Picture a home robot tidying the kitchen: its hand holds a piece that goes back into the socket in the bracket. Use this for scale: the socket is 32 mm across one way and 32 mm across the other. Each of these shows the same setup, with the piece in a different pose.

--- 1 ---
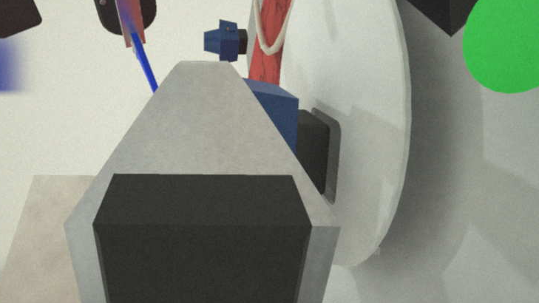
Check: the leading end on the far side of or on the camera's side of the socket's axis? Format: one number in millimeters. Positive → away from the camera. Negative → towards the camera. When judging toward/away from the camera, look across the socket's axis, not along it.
1
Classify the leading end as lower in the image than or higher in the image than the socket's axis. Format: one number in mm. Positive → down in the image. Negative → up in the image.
-1
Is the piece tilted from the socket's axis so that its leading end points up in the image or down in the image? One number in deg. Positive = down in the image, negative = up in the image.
0
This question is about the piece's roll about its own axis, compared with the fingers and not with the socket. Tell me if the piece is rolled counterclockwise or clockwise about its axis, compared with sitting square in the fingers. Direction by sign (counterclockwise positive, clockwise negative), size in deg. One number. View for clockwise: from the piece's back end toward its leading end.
13
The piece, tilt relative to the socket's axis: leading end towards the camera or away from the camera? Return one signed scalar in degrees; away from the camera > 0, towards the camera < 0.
0
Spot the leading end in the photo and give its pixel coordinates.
[315, 149]
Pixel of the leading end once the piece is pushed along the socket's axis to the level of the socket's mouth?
[320, 149]

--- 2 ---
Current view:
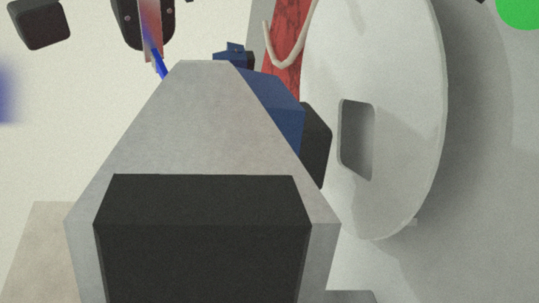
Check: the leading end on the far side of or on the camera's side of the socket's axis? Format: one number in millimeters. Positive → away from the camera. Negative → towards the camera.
-6
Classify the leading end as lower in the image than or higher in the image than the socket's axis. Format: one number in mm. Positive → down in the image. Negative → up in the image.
3
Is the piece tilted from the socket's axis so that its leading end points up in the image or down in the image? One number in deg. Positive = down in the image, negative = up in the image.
-2
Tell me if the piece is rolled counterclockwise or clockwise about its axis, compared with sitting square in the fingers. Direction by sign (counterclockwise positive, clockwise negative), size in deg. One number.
0
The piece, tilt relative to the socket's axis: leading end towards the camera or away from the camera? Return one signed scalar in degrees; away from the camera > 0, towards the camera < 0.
2
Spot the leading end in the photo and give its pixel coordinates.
[314, 144]
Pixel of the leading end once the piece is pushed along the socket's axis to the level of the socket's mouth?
[361, 144]

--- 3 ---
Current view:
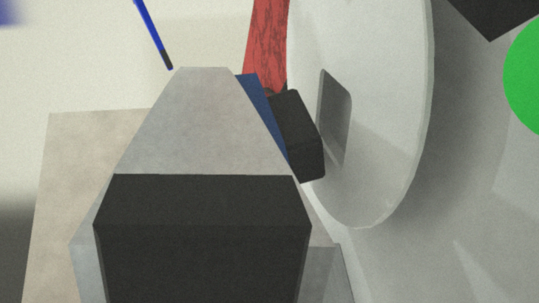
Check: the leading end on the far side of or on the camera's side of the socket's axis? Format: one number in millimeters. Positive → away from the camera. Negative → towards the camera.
2
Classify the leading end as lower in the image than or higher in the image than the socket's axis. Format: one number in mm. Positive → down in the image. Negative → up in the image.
6
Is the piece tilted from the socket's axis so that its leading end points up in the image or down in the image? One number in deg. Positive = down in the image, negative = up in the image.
-15
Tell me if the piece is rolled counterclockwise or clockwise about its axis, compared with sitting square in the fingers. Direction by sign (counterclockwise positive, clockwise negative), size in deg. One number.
-21
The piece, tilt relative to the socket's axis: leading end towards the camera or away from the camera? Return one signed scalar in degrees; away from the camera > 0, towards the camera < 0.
-8
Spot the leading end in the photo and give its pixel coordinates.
[310, 131]
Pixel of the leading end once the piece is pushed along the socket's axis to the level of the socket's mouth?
[330, 131]

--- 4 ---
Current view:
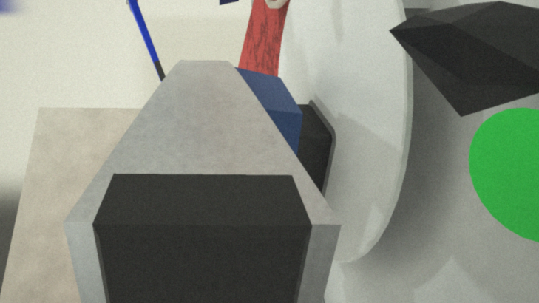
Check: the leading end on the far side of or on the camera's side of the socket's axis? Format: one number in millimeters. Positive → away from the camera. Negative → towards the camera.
0
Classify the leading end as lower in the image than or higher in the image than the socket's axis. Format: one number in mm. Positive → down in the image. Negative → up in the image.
0
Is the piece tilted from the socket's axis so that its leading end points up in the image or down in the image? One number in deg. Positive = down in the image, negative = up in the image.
0
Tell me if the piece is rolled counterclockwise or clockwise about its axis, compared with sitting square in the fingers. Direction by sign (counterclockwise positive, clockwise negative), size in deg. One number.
0
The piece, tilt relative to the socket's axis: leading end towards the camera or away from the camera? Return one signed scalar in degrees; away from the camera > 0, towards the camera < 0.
0
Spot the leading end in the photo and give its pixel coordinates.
[315, 147]
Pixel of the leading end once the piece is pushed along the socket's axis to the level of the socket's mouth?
[315, 147]

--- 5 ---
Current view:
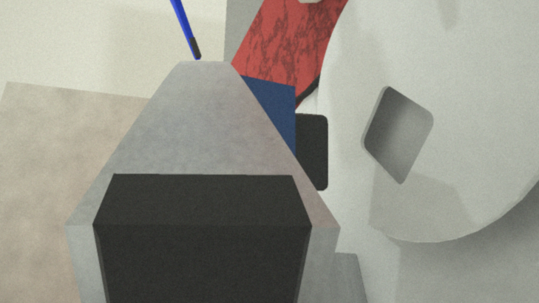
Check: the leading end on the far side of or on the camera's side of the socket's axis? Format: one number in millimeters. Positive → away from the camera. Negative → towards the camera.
3
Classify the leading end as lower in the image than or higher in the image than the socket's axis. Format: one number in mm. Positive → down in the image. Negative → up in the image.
10
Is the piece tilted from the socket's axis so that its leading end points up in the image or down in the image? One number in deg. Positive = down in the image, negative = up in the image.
-6
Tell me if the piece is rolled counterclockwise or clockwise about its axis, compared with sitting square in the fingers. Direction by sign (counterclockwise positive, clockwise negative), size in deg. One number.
25
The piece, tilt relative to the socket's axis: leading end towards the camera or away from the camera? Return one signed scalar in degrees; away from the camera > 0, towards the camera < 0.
-7
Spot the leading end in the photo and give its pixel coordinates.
[315, 148]
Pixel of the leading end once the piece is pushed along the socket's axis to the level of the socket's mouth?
[384, 156]

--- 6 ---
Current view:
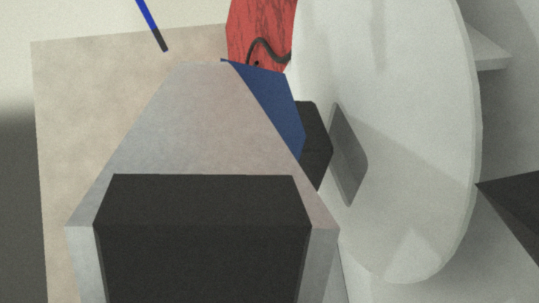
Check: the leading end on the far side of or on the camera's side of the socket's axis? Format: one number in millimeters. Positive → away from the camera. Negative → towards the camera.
3
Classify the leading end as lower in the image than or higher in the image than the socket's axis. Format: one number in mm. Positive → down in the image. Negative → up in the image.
-4
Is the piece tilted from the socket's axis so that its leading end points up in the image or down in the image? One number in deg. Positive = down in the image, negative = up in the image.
6
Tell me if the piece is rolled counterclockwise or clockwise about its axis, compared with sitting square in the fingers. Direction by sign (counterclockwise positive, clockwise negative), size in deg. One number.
-15
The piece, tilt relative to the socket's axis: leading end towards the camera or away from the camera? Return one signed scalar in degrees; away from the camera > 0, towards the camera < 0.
1
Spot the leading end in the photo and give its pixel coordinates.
[315, 146]
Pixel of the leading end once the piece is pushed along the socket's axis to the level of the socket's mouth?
[336, 144]

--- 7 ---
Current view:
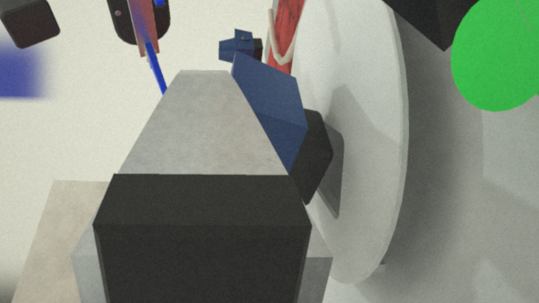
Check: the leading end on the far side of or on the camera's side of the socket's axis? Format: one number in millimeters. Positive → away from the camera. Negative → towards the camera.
-2
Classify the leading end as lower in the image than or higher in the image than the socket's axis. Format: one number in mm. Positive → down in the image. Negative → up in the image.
-3
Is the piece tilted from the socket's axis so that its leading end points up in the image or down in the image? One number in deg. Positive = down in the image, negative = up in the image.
11
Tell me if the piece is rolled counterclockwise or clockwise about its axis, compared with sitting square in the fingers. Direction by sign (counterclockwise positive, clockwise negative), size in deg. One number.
-7
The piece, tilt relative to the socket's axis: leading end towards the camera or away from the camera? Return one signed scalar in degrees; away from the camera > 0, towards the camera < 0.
4
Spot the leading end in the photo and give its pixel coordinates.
[314, 157]
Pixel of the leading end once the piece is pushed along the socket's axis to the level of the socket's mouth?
[327, 158]

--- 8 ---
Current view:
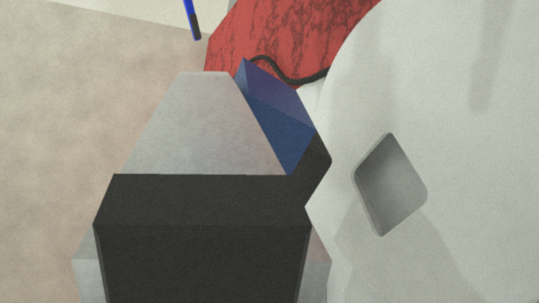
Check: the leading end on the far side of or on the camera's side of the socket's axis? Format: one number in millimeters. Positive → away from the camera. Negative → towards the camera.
7
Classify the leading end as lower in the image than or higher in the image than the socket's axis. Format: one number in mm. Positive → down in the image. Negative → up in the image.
-2
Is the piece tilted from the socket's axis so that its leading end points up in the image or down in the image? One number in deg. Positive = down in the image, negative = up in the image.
10
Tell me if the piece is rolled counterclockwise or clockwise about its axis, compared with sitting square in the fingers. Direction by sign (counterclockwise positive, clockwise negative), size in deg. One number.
0
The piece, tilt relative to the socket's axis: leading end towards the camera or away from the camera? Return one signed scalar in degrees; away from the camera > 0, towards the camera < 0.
-3
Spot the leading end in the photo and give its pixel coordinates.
[307, 167]
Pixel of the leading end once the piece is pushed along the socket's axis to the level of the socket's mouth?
[371, 176]
